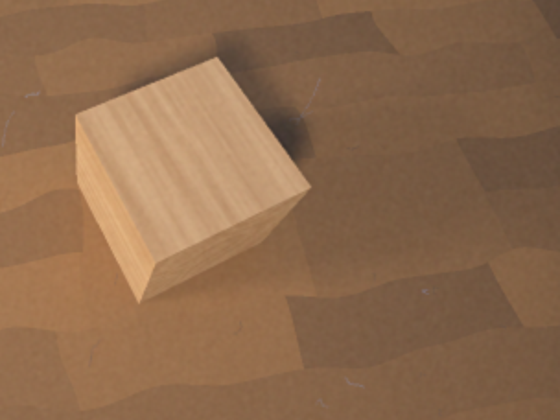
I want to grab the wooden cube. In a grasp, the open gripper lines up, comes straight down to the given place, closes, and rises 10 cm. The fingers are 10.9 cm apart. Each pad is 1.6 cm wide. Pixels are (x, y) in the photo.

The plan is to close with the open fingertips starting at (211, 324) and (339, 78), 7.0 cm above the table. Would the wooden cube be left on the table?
Yes
